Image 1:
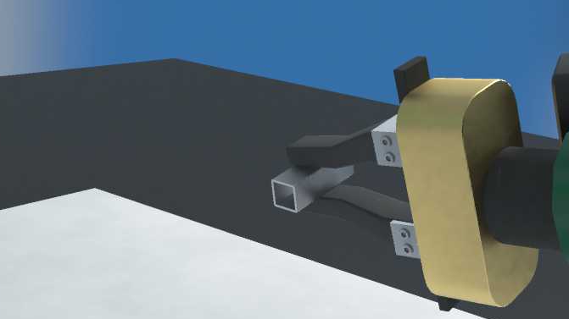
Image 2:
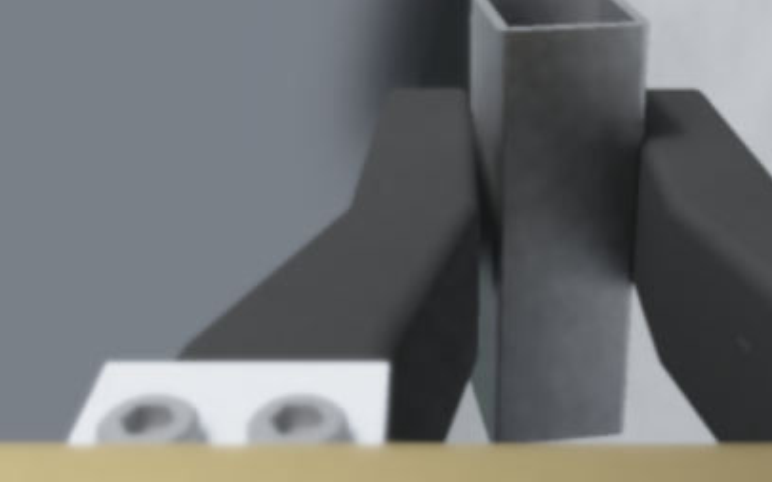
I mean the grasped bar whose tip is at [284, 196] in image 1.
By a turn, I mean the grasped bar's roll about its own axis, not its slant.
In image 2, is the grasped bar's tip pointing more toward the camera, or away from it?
Away
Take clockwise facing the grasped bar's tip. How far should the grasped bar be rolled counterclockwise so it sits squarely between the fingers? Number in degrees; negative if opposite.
9
